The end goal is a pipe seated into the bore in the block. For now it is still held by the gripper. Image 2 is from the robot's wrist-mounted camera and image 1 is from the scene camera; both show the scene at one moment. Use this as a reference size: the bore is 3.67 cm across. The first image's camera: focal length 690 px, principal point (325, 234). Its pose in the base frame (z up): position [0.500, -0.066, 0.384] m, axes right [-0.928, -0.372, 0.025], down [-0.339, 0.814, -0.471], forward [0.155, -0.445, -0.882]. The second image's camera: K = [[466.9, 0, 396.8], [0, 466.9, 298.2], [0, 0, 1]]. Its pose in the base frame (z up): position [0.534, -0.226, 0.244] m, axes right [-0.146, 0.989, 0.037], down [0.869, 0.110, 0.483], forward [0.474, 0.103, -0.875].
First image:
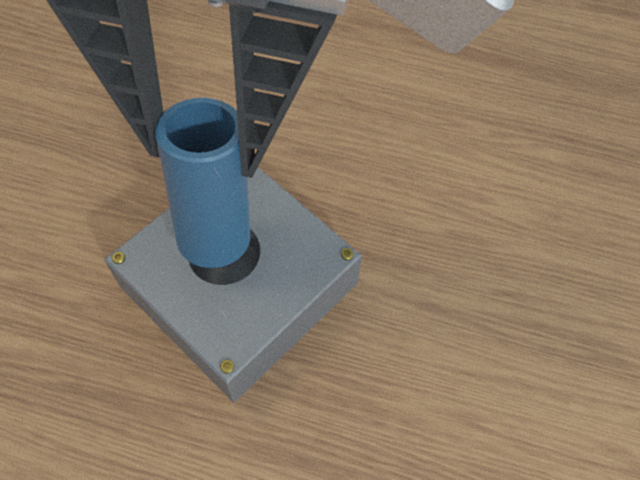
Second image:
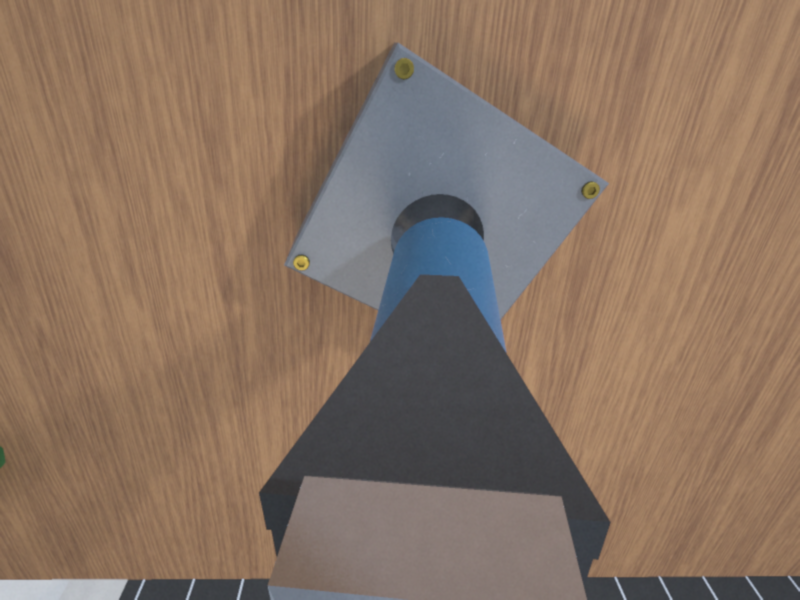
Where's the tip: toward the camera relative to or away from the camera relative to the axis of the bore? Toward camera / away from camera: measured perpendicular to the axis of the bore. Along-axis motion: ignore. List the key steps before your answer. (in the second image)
The second image: tip at (440, 263), bore at (437, 240)
The first image: tip at (213, 236), bore at (224, 251)
Let g be the gap along the axis, d the offset away from the second image's camera, and s the offset to the right in the second image
s ≈ -1.4 mm
In the second image it looks 8.7 mm out along the axis: 0.39 g + 0.92 d + 0.01 s = 8.7
In the first image it looks -3.4 mm across the axis (right is positive): -0.98 d - 0.2 s = -3.4
Solving: g = 13.5 mm, d = 3.8 mm
So: Away

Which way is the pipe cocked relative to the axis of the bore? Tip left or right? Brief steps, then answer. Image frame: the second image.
Tip at (440, 263)
10 mm back along its center line: (439, 275)
If it were straight, that would be at (443, 275)
The difference has a component of 3.6 px left
At about 2.86 px/mm, that's 3.6 / 2.86 = 1.3 mm
Its tail end leans asin(1.3 / 10) = 7° that way, so its tip points right
So: Right

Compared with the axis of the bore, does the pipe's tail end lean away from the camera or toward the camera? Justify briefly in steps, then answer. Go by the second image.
If it were straight, the pipe would be seen about 26° from end-on
It's seen about 24° from end-on
Its tail end leans 26 - 24 = 2° toward the camera, so its tip points away from the camera
So: Toward
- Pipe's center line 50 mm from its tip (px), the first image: (205, 169)
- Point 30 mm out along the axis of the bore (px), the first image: (217, 222)
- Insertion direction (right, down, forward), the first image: [-0.02, 0.47, 0.88]
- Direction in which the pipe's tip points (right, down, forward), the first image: [-0.06, 0.58, 0.81]
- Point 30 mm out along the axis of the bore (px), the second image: (447, 273)
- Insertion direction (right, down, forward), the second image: [-0.04, -0.48, 0.87]
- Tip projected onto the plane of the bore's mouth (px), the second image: (436, 249)
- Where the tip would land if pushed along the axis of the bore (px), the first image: (216, 249)

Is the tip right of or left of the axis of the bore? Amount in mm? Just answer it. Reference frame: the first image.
Left, 3.4 mm

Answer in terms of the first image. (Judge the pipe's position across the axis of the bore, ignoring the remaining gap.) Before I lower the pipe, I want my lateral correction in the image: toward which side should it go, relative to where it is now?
The right.
